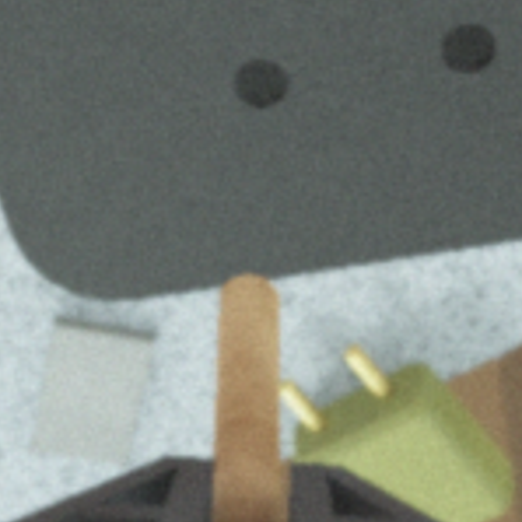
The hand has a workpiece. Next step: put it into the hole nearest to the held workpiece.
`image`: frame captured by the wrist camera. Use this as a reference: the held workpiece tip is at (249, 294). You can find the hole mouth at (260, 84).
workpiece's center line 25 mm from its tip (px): (246, 482)
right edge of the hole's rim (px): (288, 85)
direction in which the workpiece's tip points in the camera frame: [-0.01, -0.62, 0.78]
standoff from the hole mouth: 4.09 cm
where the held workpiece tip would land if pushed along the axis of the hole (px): (259, 78)
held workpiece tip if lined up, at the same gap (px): (250, 300)

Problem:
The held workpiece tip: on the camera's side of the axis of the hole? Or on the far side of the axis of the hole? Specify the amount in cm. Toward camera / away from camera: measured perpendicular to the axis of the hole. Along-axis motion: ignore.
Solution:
camera's side, 0.07 cm
